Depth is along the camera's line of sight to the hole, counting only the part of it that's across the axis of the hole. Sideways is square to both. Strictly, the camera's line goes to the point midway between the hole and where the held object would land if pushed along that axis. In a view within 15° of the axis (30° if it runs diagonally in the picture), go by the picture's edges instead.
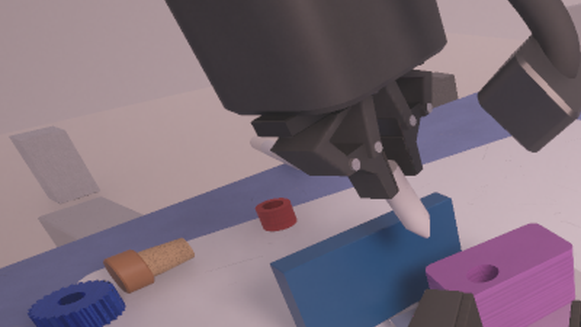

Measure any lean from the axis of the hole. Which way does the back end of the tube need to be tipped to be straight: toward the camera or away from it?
The back end needs to be tipped away from the camera.
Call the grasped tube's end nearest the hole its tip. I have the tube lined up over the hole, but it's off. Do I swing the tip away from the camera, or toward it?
Toward the camera.
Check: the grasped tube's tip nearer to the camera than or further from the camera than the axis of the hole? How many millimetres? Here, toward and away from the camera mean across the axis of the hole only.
further, 14.8 mm
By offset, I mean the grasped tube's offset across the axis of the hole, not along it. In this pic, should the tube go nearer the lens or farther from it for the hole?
Nearer
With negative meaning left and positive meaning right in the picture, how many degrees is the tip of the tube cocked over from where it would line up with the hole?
14.7°
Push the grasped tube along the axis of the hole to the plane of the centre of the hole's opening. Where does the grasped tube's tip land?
(434, 267)
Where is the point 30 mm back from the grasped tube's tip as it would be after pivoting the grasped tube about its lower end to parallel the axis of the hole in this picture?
(414, 182)
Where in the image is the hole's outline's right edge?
(498, 270)
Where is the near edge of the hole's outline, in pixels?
(485, 282)
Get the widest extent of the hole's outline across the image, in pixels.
33 px
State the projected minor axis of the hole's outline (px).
18 px
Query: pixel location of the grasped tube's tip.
(427, 235)
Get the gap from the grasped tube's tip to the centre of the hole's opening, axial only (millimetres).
19.8 mm
